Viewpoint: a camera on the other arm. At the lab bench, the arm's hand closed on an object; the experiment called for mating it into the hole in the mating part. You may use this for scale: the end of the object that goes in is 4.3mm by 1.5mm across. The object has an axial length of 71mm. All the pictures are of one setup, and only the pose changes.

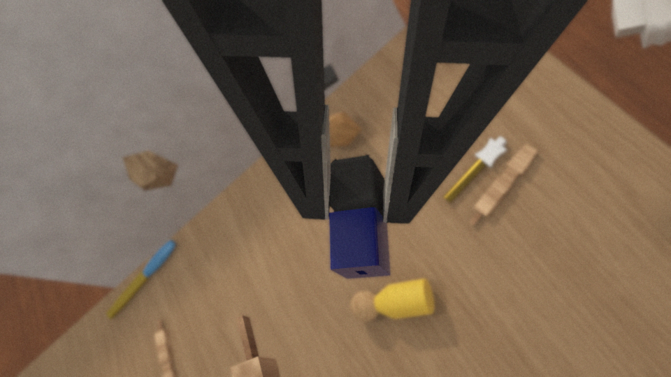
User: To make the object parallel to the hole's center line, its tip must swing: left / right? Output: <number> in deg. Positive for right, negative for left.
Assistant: 16
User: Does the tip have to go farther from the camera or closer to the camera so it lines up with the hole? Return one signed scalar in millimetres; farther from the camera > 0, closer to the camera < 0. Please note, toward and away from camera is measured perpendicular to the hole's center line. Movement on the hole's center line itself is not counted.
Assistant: -19.6
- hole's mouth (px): x=361, y=272
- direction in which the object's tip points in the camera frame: [-0.32, -0.85, 0.43]

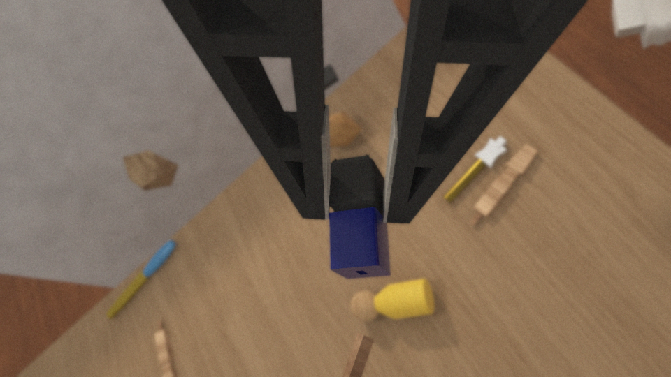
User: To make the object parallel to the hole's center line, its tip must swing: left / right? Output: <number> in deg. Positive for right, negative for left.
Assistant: -22
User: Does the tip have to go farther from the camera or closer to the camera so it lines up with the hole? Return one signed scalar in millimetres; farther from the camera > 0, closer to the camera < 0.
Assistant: -1.2
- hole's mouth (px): x=361, y=272
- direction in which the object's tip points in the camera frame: [0.35, -0.89, 0.27]

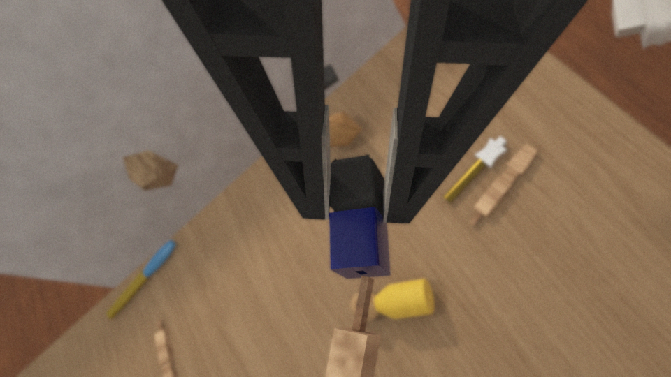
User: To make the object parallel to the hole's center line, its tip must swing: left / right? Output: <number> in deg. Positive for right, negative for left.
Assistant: -13
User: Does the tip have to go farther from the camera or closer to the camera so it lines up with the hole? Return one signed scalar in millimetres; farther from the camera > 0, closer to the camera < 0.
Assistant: 0.8
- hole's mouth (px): x=361, y=272
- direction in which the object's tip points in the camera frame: [0.19, -0.96, 0.20]

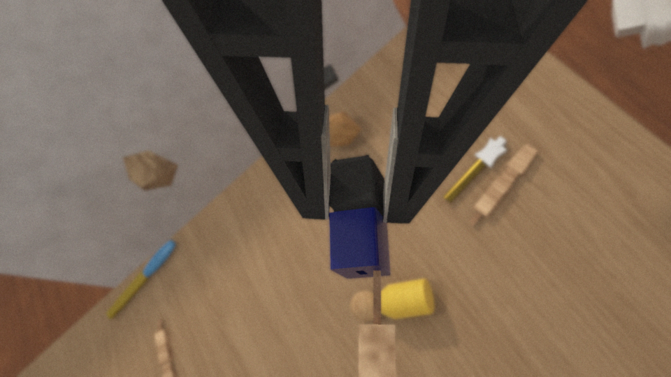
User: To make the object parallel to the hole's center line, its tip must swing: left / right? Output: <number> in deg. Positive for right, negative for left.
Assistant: -3
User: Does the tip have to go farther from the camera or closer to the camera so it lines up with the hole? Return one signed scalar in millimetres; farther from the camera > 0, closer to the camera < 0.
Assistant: 0.6
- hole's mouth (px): x=361, y=272
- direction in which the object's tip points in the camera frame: [0.03, -0.93, 0.37]

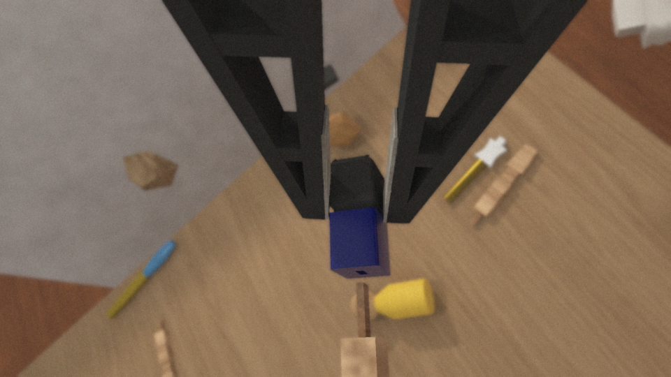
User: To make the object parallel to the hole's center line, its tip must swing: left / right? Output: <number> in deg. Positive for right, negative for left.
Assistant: 0
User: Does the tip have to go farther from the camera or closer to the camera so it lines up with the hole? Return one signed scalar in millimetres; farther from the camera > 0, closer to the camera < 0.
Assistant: 0.0
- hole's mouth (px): x=361, y=272
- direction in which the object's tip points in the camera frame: [-0.03, -0.94, 0.35]

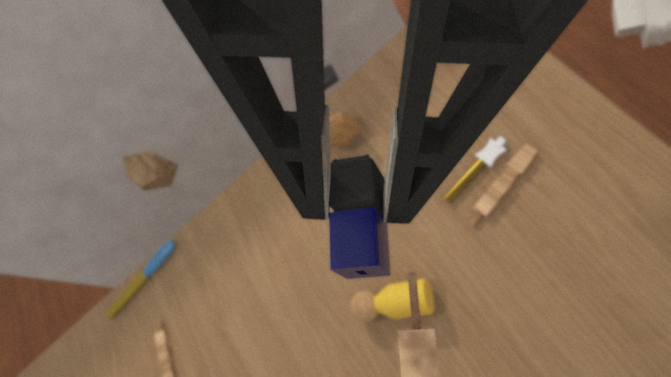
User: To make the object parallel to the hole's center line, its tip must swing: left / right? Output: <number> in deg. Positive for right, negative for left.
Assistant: 1
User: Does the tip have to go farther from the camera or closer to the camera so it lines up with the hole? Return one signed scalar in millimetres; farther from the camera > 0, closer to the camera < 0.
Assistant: 1.9
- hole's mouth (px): x=361, y=272
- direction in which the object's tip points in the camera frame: [-0.04, -0.96, 0.29]

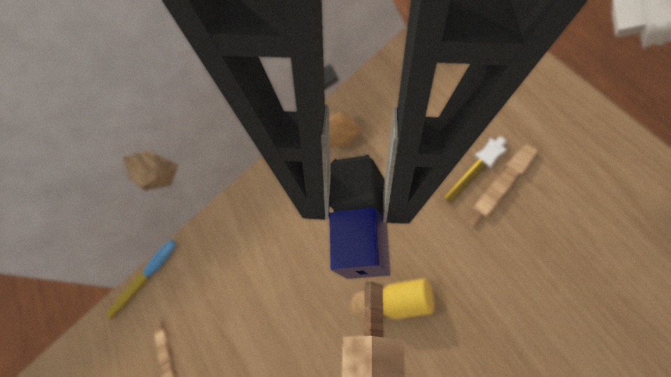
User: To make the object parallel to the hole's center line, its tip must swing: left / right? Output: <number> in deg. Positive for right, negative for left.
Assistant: -3
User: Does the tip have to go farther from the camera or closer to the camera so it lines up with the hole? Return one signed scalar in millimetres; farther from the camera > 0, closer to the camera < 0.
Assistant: 1.0
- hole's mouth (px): x=361, y=272
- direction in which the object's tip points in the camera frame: [0.03, -0.93, 0.38]

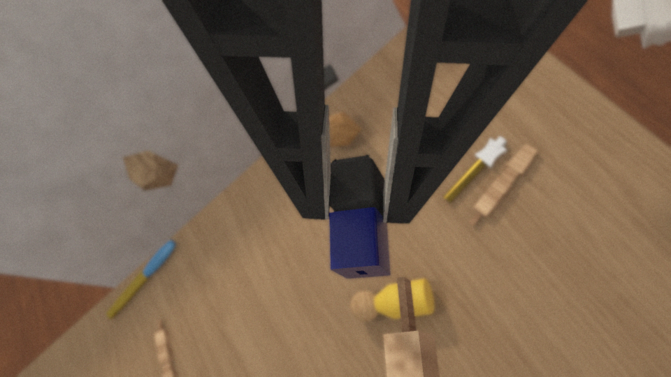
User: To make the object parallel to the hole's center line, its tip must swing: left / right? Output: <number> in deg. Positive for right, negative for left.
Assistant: 2
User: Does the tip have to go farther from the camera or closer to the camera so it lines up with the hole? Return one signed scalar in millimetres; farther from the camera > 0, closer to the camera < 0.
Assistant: 1.7
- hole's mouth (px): x=361, y=272
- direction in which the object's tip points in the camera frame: [-0.05, -0.91, 0.40]
